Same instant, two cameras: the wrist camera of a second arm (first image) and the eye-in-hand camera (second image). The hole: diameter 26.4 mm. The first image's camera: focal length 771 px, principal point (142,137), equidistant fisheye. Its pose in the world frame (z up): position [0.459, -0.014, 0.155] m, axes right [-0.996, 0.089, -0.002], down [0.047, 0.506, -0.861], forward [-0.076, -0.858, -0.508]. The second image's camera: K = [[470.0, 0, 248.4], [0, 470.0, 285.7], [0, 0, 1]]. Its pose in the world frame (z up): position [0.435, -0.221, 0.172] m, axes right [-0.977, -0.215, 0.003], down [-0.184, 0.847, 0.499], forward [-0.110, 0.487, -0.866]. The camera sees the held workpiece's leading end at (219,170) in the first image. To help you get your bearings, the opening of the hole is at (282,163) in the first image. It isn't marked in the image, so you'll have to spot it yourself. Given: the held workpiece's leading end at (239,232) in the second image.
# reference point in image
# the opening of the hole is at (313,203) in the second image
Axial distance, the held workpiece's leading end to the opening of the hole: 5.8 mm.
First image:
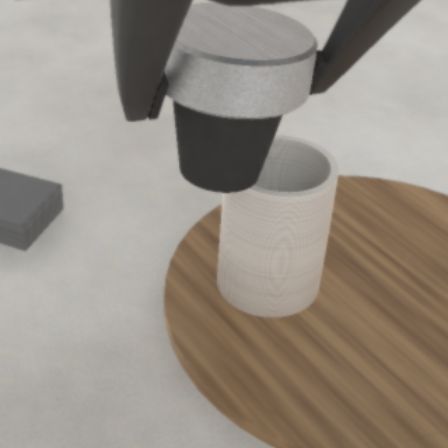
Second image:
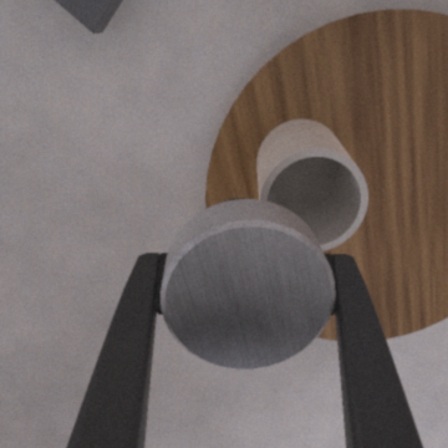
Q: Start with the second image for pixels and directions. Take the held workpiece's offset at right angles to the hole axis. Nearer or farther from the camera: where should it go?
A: nearer

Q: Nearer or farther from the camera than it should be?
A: farther

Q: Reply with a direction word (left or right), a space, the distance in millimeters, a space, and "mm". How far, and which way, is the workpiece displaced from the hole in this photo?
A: left 21.7 mm

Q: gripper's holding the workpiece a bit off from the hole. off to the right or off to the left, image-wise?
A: to the left
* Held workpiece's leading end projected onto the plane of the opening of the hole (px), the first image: (218,190)
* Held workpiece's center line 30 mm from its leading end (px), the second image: (246,286)
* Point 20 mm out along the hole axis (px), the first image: (289,97)
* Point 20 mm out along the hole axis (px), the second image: (323,232)

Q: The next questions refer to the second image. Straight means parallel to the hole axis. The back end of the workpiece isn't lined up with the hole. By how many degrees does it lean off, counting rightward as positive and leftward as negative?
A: +4°

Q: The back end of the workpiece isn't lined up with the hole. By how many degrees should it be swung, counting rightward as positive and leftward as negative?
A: -4°
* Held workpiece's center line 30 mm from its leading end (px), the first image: (234,58)
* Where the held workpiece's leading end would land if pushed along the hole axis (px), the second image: (239,224)

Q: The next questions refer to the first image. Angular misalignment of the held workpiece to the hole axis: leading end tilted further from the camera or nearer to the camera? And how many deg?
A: Nearer, 2 degrees
